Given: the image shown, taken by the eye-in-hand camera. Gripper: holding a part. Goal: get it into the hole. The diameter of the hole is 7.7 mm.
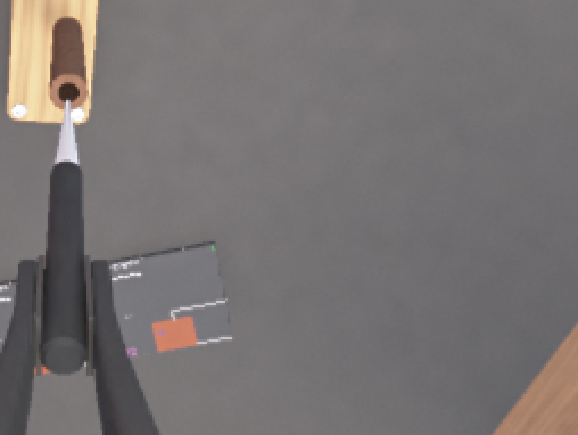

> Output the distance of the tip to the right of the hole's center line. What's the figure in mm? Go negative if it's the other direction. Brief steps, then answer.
Tip at [68, 102], hole at [68, 92]
Gap along the axis ≈ 13.9 mm
Pushed straight in, it lands at [67, 88]
Its miss has a component of 0.6 px to the left
Scale that way ≈ 2.82 px/mm
Offset = 0.6 / 2.82 = 0.2 mm
=> -0.2
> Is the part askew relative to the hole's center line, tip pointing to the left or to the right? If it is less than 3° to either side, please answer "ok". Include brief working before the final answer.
Tip at [68, 102]
50 mm back along its center line: [66, 180]
If it were straight, that would be at [69, 168]
The difference has a component of 2.7 px to the left
At about 3.72 px/mm, that's 2.7 / 3.72 = 0.7 mm
Its back end leans asin(0.7 / 50) = 1° that way, so its tip points to the right
=> ok
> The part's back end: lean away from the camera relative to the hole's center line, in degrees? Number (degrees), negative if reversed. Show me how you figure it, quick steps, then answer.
If it were straight, the part would be seen about 21° from end-on
It's seen about 25° from end-on
Its back end leans 25 - 21 = 4° further from the camera, so its tip points nearer to the camera
=> 4
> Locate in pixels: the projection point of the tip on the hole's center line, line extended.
[68, 106]
